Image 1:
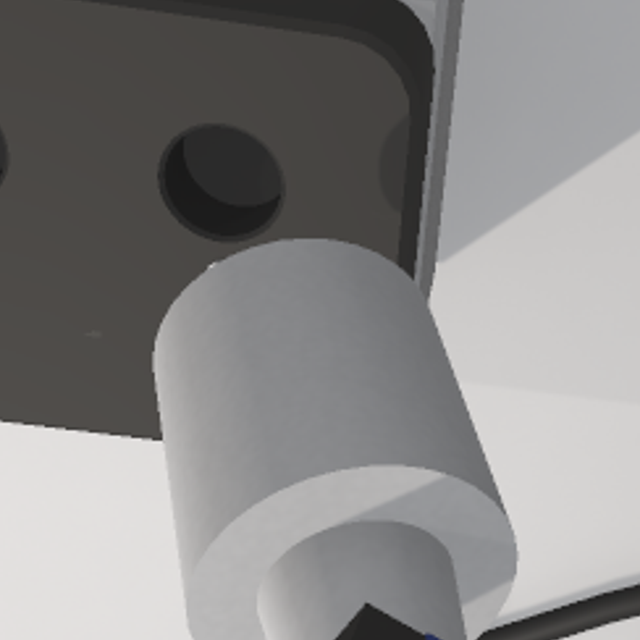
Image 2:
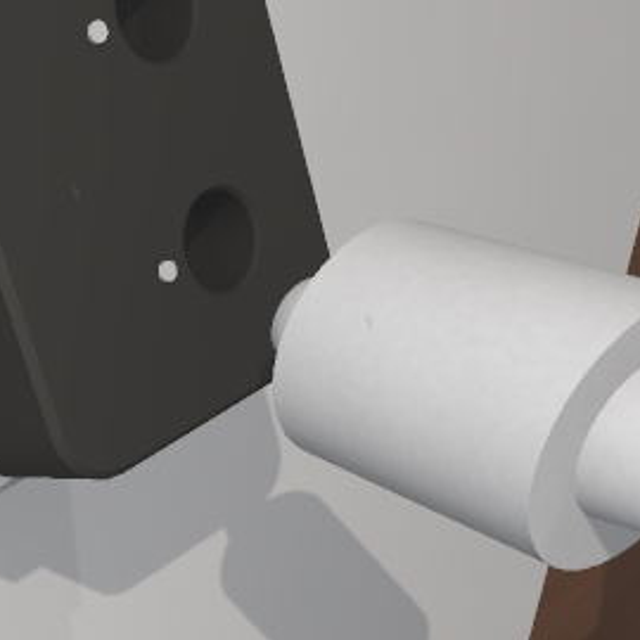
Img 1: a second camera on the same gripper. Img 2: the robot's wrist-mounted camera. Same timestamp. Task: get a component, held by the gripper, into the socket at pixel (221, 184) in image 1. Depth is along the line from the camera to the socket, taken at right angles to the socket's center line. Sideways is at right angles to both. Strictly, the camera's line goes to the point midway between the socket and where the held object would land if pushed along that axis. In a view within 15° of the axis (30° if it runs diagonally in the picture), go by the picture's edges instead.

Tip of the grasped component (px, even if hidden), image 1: (284, 300)
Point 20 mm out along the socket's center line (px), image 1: (162, 284)
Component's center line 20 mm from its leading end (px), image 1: (326, 467)
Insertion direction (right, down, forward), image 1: [0.00, -0.48, 0.87]
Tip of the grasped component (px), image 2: (304, 318)
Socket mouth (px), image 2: (222, 240)
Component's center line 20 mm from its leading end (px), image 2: (495, 387)
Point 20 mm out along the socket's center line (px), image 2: (406, 207)
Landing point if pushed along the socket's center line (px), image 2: (211, 328)
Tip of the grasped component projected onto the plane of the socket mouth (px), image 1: (306, 245)
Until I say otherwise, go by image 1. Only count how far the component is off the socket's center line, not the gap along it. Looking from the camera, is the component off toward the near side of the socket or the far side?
Far side
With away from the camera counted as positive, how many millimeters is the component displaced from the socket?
2 mm
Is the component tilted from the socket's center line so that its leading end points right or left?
Left
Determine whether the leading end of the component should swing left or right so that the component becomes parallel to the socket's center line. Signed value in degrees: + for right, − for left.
+21
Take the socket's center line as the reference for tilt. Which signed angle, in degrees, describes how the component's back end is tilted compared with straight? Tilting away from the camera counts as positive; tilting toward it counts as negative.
+2°
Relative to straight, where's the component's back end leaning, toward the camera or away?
It's leaning away from the camera.
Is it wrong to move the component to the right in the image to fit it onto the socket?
Yes
